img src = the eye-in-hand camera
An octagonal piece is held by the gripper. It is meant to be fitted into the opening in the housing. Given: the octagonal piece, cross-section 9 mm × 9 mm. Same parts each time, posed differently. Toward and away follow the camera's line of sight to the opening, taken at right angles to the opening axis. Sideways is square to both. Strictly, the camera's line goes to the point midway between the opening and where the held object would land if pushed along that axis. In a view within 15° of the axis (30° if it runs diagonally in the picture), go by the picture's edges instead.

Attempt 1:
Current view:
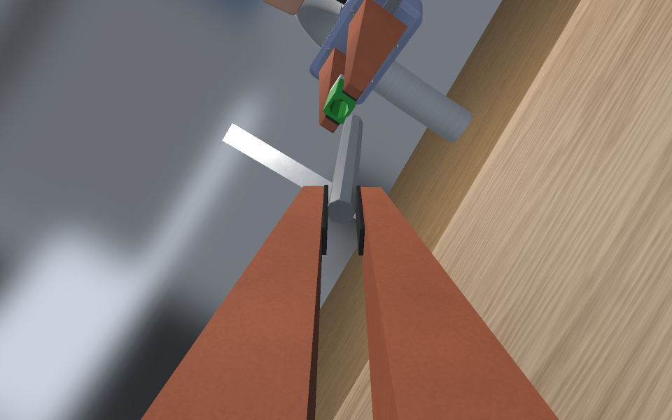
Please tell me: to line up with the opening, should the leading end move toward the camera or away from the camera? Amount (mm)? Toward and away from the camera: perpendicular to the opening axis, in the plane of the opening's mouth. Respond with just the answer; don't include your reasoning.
away, 3 mm
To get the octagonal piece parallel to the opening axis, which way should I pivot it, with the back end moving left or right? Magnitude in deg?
0°
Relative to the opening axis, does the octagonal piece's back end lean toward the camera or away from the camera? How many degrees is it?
0°
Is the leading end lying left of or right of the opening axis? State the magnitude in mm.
right, 9 mm

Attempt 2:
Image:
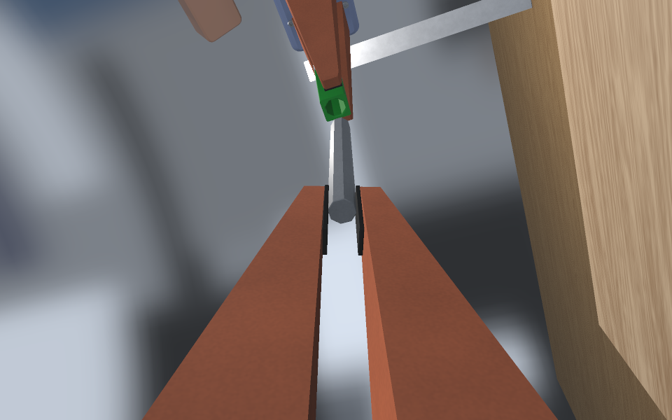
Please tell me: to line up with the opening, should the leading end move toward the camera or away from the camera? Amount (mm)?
toward, 2 mm
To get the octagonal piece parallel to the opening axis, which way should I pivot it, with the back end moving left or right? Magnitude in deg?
right, 4°
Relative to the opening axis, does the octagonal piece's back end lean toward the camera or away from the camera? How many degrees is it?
toward, 18°
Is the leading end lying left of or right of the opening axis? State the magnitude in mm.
0 mm

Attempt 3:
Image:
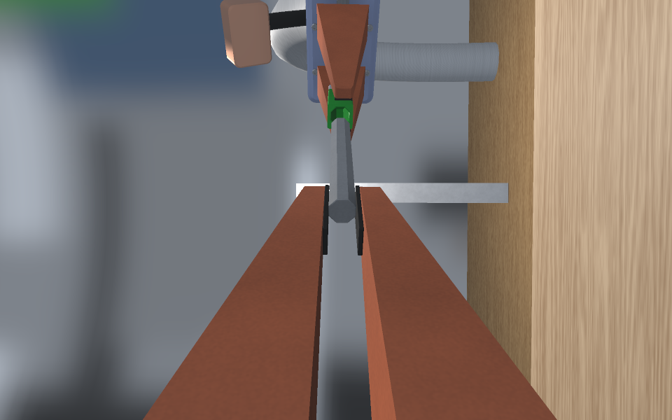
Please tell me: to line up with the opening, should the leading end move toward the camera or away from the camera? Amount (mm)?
0 mm
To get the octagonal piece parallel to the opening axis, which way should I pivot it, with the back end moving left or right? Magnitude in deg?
0°
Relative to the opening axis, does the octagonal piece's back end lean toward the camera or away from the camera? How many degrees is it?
0°
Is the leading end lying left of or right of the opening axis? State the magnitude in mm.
0 mm

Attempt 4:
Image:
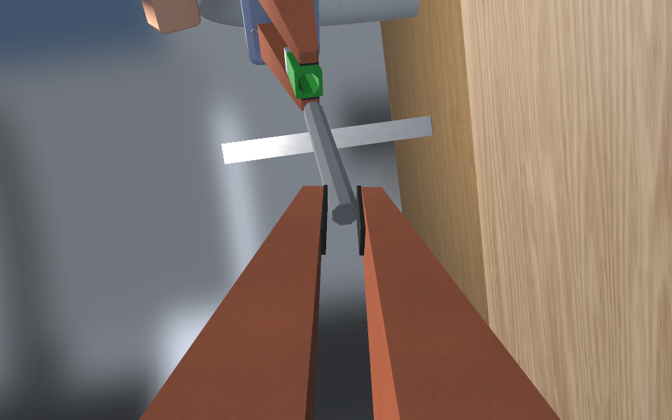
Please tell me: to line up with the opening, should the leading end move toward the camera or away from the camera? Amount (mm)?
toward, 10 mm
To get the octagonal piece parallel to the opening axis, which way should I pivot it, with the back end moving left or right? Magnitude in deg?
right, 2°

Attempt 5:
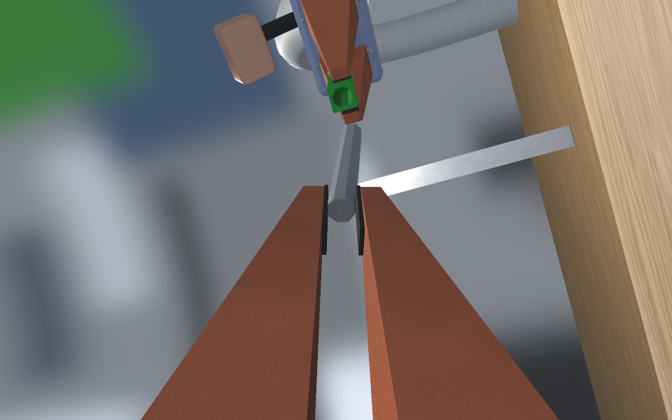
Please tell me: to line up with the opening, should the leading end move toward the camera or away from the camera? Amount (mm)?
toward, 14 mm
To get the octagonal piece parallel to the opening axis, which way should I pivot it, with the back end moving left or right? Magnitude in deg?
right, 4°
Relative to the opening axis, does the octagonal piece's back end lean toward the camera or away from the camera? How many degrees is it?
toward, 3°
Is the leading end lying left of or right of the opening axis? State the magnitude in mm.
right, 4 mm

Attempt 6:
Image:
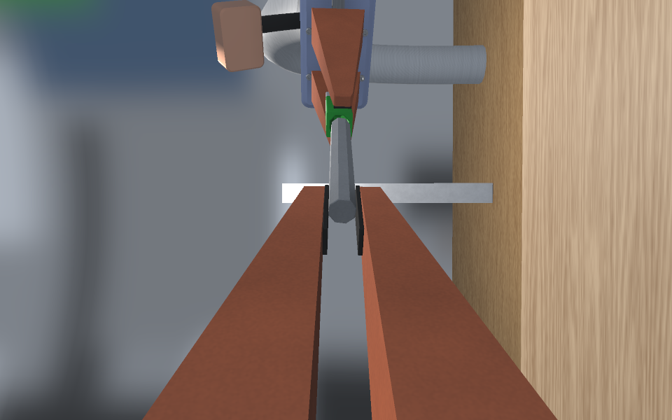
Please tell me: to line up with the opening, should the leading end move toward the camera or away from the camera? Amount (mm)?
away, 2 mm
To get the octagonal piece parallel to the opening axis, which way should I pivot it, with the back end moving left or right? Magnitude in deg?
right, 2°
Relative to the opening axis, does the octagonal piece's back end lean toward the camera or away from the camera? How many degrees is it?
0°
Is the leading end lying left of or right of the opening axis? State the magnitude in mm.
0 mm

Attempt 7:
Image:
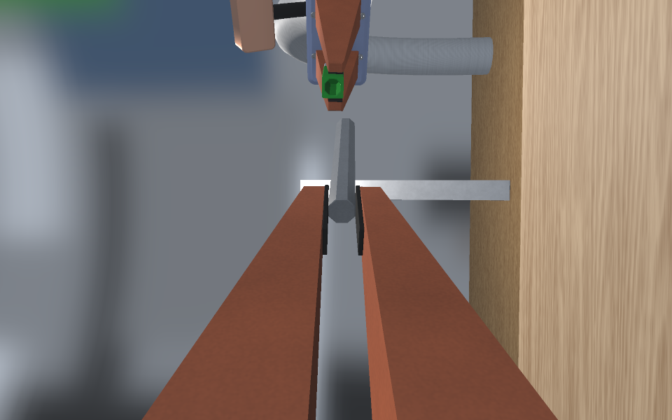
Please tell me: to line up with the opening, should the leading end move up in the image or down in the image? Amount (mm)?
up, 4 mm
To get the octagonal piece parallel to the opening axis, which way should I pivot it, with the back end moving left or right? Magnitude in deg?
right, 1°
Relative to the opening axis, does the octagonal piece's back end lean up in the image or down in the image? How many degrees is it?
0°
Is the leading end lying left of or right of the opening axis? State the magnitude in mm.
right, 8 mm
